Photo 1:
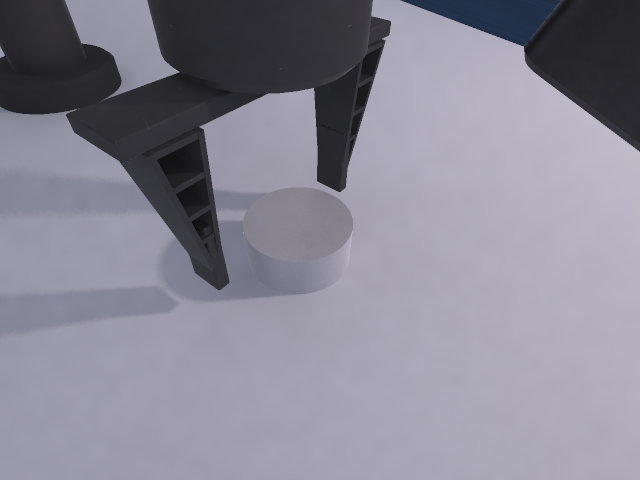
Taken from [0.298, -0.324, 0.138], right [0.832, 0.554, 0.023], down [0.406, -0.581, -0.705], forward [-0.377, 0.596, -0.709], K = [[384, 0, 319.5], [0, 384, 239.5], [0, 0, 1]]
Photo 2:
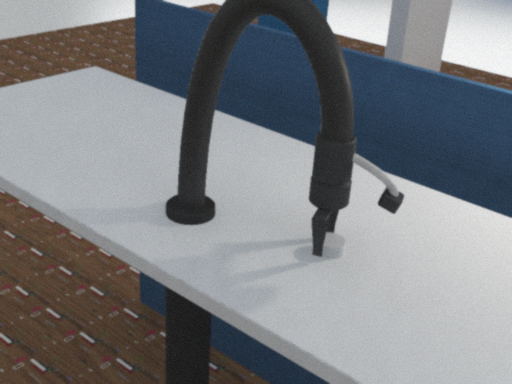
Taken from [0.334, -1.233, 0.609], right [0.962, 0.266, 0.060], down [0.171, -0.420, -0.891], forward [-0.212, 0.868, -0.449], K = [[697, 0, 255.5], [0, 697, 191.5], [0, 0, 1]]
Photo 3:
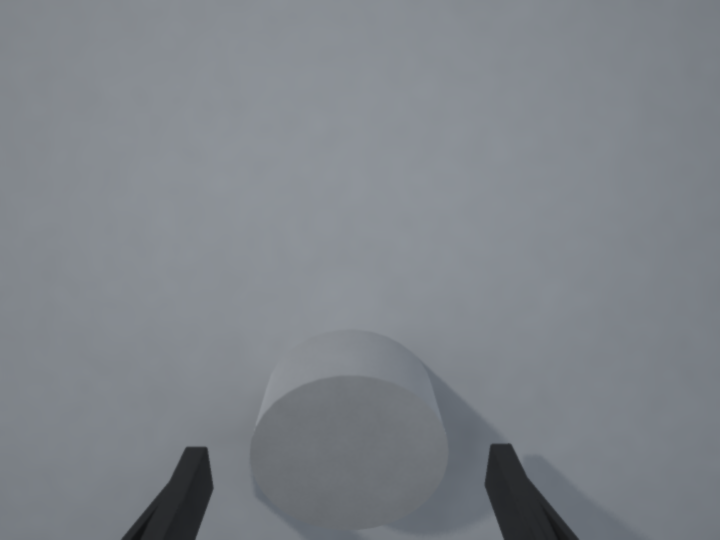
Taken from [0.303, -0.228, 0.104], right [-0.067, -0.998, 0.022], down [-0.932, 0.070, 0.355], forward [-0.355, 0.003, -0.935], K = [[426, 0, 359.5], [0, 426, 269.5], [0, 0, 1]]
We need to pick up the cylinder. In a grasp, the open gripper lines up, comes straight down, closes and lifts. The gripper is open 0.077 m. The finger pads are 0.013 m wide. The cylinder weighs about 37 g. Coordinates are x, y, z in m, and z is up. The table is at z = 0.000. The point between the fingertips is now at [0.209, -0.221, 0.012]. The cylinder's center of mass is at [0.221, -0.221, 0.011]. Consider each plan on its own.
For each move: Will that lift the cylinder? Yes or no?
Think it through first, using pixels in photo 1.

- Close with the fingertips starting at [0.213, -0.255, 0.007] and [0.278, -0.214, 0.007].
Open fingertips: [236, 281] and [414, 286]
Their height above the table: 0.007 m
Way in: clear.
The fingers overlap it by 0.014 m from their tips.
They only catch its edge, so the first finger pushes it aside.
Answer: No

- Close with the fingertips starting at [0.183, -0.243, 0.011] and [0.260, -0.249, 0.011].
Open fingertips: [205, 231] and [338, 318]
Their height above the table: 0.011 m
Way in: clear.
The fingers overlap it by 0.010 m from their tips.
They only catch its edge, so the first finger pushes it aside.
Answer: No

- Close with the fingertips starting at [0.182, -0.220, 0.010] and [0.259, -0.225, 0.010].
Open fingertips: [238, 205] and [365, 279]
Their height above the table: 0.010 m
Way in: clear.
The fingers overlap it by 0.011 m from their tips.
Width at the pads: 0.048 m
Once gripped, the pads press on it head-on.
Weight: about 37 g
Center of mass: [298, 237], 0.002 m horizontally from the middle of where it's gripped
The pads can hold that.
Answer: Yes
